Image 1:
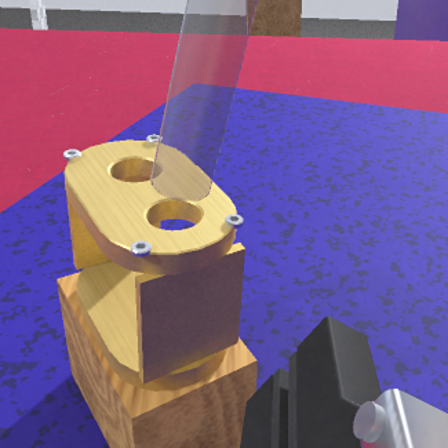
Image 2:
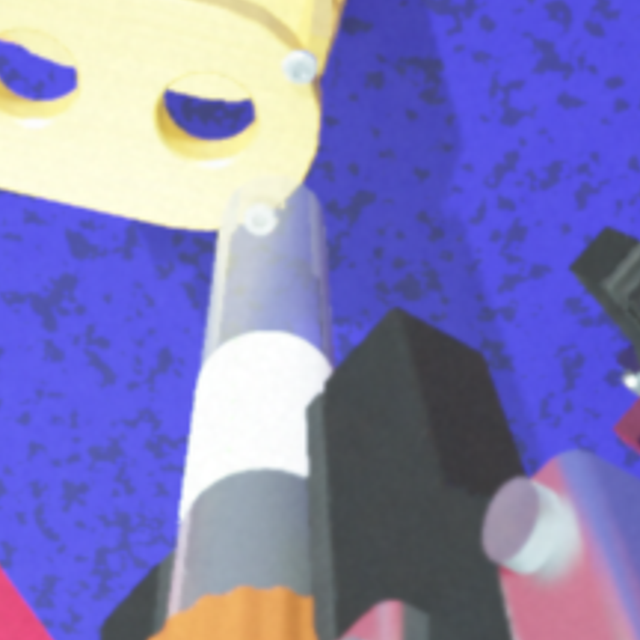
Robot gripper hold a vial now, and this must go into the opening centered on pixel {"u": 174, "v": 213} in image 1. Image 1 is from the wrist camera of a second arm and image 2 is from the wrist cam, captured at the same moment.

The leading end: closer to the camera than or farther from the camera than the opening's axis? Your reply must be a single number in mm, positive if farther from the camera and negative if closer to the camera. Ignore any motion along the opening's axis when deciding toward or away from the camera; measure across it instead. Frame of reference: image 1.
-13

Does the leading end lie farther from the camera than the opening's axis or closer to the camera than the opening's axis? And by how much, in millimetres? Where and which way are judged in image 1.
closer, 13 mm

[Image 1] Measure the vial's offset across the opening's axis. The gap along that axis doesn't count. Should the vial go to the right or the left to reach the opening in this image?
The left

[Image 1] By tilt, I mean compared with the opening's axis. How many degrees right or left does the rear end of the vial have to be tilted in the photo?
11° left.

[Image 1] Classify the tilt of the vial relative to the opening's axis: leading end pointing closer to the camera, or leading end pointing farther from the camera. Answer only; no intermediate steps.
closer

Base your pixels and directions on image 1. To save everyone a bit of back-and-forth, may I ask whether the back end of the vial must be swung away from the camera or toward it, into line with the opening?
Toward
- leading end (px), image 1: x=179, y=188
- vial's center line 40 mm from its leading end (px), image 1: x=217, y=23
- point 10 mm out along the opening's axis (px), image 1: x=174, y=181
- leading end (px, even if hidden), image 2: x=273, y=221
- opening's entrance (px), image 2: x=206, y=120
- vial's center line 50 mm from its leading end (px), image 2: x=267, y=407
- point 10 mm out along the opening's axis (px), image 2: x=198, y=154
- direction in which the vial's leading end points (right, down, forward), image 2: [-0.02, -0.26, 0.97]
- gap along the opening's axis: 16 mm
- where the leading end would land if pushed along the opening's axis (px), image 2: x=280, y=163
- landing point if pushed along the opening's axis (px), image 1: x=179, y=241

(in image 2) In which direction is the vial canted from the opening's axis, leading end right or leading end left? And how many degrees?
left, 1 deg

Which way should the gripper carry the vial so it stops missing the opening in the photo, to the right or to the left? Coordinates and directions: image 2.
It should carry it to the left.

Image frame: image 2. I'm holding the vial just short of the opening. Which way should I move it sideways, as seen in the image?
Left.
